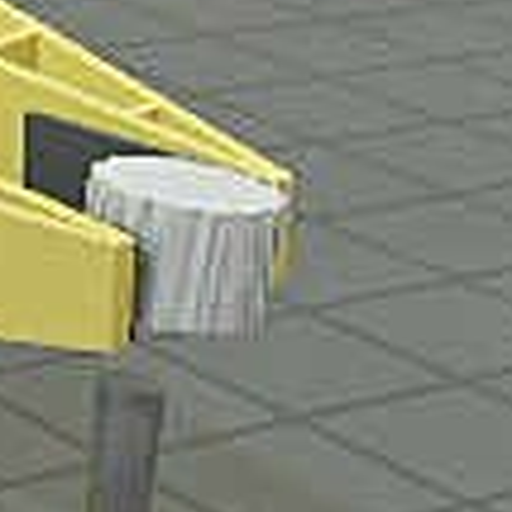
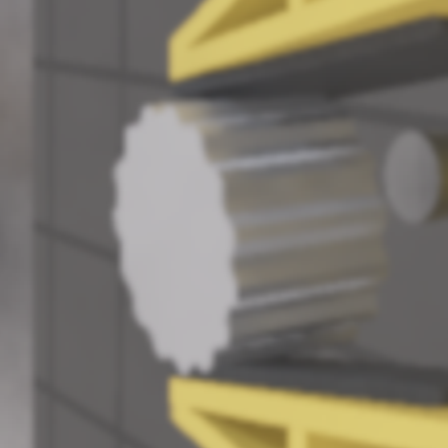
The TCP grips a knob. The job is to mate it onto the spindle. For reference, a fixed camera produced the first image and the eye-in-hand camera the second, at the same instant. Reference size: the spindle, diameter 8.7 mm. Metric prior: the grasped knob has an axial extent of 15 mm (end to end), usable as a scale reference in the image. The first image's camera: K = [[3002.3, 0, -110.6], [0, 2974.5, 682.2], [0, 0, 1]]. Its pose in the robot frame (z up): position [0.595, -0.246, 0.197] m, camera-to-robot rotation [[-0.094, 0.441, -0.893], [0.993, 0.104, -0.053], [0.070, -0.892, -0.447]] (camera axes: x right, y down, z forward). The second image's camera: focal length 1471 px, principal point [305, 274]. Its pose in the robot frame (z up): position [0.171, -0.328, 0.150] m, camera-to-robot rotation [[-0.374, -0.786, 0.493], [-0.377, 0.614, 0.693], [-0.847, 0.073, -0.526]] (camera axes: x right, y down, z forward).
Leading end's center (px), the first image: [166, 301]
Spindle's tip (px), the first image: [131, 380]
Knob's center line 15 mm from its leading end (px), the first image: [188, 184]
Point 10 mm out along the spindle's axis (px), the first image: [140, 304]
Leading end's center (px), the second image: [316, 219]
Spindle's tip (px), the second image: [411, 177]
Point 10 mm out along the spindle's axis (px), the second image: [323, 181]
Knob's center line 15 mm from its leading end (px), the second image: [171, 240]
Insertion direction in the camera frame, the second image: [0.85, -0.07, 0.53]
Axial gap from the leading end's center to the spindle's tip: 10.1 mm
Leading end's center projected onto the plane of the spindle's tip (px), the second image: [405, 213]
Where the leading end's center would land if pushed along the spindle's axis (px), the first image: [157, 378]

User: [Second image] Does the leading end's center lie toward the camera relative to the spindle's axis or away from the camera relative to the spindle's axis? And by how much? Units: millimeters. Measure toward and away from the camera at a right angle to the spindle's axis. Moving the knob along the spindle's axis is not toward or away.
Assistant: Away, 1.4 mm

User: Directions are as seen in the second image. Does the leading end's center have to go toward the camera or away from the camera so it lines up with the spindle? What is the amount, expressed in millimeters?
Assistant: Toward, 1.4 mm

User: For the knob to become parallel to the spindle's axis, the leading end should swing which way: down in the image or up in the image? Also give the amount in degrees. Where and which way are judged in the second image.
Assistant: Down, 4°

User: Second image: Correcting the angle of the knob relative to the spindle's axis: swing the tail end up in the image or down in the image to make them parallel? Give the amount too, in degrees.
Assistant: Up, 4°

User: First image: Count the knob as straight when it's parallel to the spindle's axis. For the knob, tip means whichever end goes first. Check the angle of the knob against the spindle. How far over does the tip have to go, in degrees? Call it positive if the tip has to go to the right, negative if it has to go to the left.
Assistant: +4°

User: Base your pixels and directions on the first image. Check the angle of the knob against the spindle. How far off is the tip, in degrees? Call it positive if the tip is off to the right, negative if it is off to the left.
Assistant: -4°
